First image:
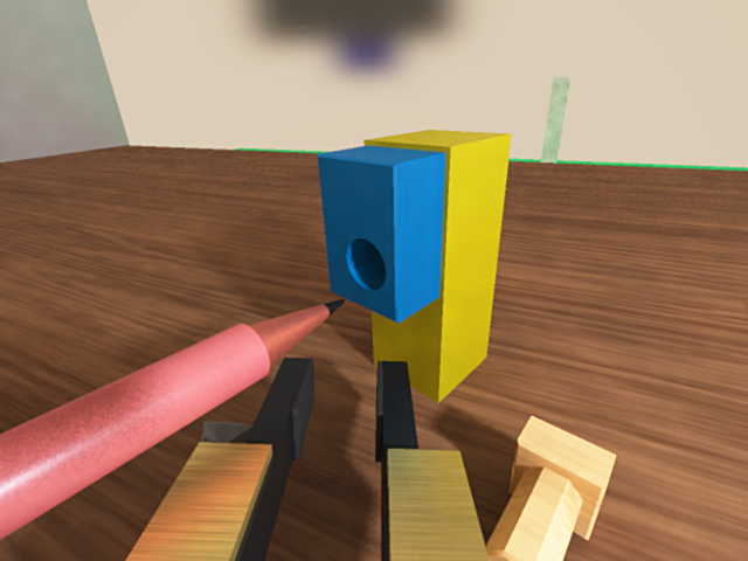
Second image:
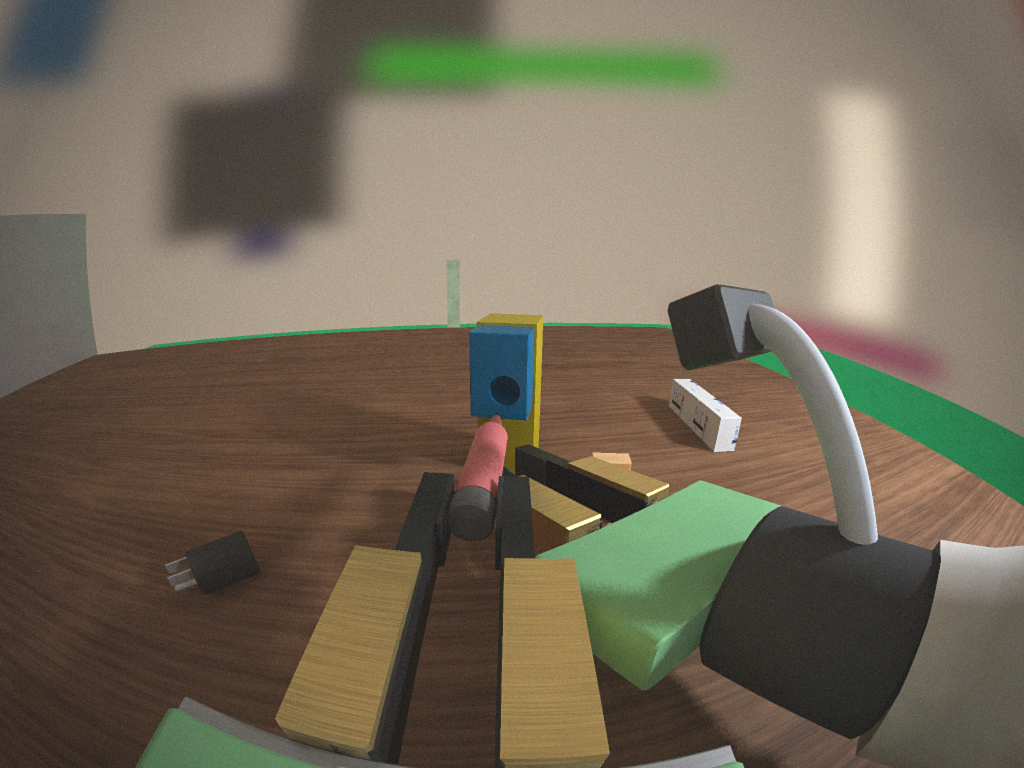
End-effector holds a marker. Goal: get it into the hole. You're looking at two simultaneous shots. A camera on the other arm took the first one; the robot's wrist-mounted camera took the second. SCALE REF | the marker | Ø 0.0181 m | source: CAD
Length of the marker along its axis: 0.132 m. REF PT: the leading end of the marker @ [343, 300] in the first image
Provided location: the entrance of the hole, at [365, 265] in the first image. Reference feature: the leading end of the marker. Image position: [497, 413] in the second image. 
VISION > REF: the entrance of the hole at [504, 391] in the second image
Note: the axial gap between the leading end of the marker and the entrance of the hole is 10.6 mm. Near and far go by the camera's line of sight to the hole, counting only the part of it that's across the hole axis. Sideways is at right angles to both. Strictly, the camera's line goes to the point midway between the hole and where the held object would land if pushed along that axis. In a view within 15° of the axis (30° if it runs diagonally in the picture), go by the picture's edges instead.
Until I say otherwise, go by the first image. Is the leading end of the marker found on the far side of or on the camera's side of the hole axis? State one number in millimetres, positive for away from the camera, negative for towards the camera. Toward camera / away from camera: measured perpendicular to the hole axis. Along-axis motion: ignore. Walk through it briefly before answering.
The first image: leading end at [343, 300], hole at [365, 265]
The second image: leading end at [497, 413], hole at [504, 391]
Let g be the gap along the axis, d the offset away from the first image's camera, and s the offset downward in the first image
s ≈ 8.8 mm
In the first image it looks 13.9 mm out along the axis: 0.77 g + 0.63 d - 0.02 s = 13.9
In the second image it looks 15.4 mm out along the axis: 0.37 g + 0.82 d + 0.43 s = 15.4
Solving: g = 10.6 mm, d = 9.4 mm
Answer: 9.4

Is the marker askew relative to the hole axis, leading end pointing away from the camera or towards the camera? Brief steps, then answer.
Leading end at [343, 300]
50 mm back along its center line: [231, 360]
If it were straight, that would be at [222, 362]
The difference has a component of 7.1 px towards the camera
At about 1.0 px/mm, that's 7.1 / 1.0 = 7.1 mm
Its tail end leans asin(7.1 / 50) = 8° that way, so its leading end points away from the camera
Answer: away

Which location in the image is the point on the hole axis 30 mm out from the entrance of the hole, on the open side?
[303, 293]

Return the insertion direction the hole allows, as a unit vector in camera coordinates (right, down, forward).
[0.68, -0.34, 0.65]

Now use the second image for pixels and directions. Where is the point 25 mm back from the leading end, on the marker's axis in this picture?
[494, 426]

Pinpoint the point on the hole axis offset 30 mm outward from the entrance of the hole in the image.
[495, 406]

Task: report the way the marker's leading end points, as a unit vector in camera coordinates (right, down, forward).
[0.05, -0.24, 0.97]

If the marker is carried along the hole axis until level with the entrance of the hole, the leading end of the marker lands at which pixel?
[500, 408]

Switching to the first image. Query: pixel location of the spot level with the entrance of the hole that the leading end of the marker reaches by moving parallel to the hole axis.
[362, 291]
